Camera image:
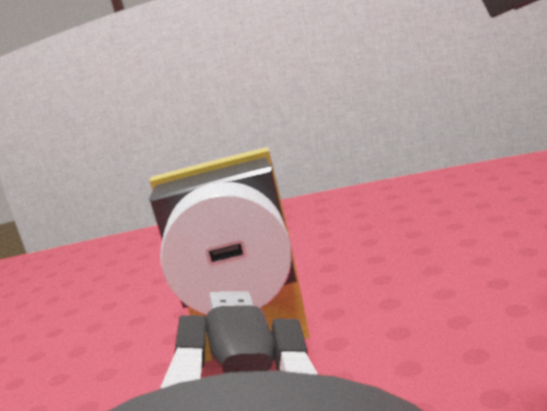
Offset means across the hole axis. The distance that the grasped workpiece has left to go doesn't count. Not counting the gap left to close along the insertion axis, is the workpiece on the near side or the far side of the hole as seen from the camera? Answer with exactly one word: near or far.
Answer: far
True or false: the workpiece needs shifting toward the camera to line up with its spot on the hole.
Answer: True
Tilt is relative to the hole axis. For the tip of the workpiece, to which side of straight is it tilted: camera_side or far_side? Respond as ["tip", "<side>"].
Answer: ["tip", "camera_side"]
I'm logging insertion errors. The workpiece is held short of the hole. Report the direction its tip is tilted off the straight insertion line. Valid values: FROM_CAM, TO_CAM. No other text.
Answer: TO_CAM
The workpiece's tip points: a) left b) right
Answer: a
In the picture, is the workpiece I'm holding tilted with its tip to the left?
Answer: Yes
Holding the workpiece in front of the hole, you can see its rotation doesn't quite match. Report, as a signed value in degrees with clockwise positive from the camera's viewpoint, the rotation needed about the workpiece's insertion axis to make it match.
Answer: -17 degrees
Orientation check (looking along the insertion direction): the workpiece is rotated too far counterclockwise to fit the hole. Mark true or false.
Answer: False
